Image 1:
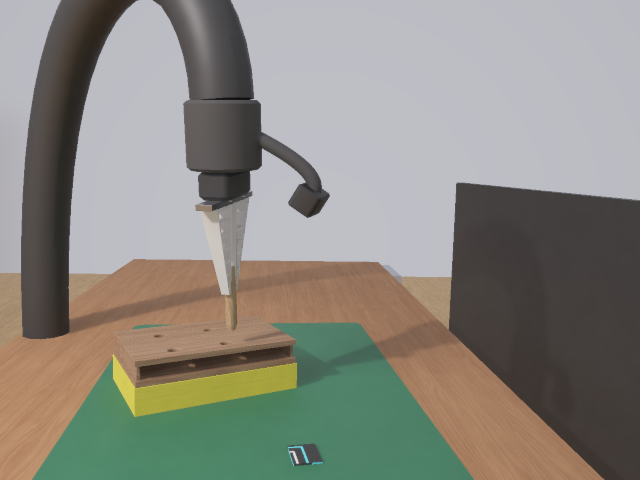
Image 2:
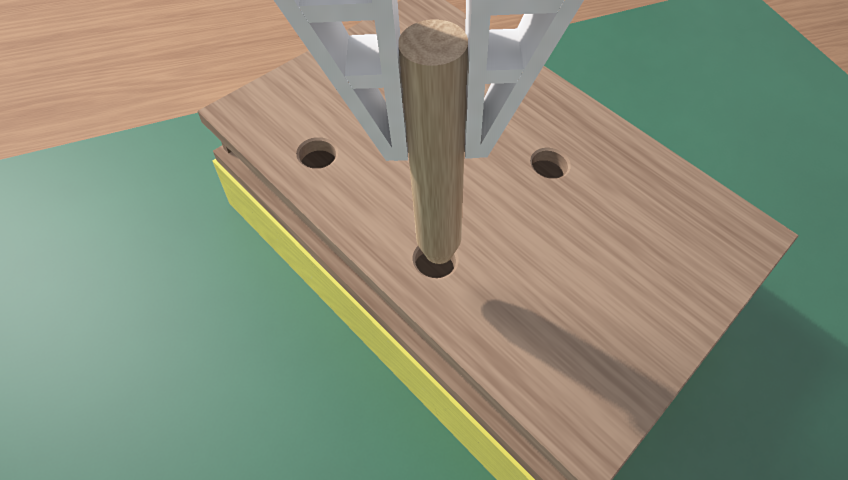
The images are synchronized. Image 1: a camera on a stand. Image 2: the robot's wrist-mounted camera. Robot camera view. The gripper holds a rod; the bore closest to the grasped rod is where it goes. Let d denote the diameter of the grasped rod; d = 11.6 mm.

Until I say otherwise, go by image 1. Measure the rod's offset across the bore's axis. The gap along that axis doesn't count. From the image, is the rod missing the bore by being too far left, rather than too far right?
No
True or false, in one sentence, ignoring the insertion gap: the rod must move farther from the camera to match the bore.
True, it must move farther from the camera.
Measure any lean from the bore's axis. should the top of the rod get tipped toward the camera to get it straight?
no
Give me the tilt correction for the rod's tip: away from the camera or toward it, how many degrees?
Toward the camera, 5.1°
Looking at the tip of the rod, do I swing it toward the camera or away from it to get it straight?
Toward
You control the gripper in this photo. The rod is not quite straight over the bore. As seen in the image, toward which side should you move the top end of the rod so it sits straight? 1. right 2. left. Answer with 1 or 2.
1
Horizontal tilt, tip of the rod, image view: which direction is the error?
Right
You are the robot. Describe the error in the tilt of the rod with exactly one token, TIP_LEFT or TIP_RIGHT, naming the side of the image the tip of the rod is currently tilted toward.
TIP_RIGHT
